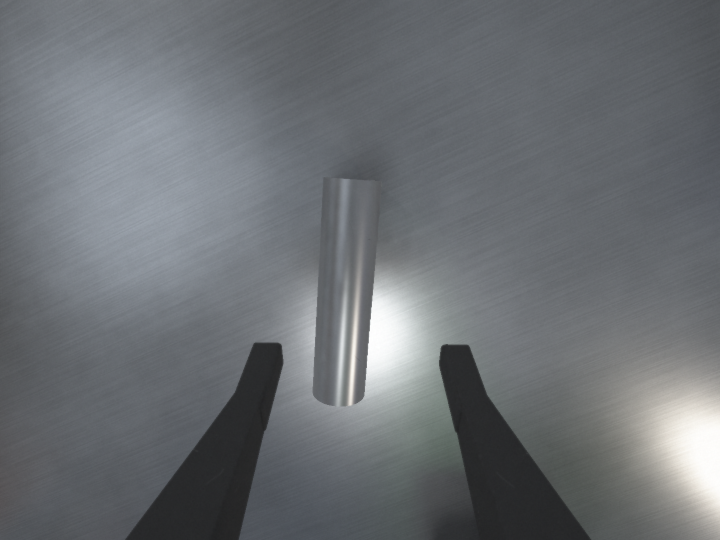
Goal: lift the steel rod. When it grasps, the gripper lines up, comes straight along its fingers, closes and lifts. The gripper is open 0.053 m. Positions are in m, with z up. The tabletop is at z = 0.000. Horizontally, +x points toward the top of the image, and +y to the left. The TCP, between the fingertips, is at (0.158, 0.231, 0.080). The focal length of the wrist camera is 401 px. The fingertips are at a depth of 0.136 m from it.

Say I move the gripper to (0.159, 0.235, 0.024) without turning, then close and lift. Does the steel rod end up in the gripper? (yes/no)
no

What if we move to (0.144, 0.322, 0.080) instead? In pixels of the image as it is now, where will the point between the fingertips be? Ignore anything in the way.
(98, 390)

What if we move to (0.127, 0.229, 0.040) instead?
(364, 380)

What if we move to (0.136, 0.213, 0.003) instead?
(394, 330)

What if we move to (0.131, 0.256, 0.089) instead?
(284, 439)
